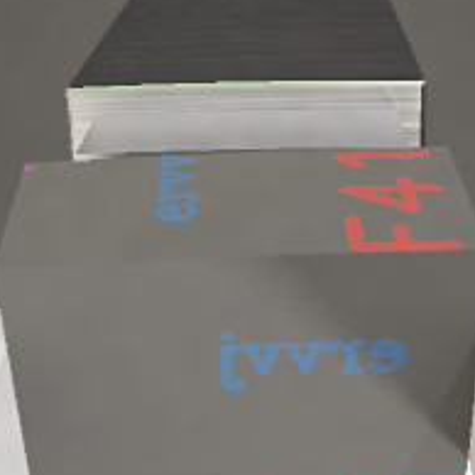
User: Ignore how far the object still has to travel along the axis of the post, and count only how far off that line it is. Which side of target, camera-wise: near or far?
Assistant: Near.
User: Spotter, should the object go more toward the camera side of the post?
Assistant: No
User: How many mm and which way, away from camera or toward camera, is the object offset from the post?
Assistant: 0.9 mm toward the camera.
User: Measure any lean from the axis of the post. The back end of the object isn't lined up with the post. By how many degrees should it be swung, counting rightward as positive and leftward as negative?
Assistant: -4°
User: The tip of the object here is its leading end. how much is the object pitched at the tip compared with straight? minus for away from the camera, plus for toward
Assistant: +7°
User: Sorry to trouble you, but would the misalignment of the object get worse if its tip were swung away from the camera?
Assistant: No
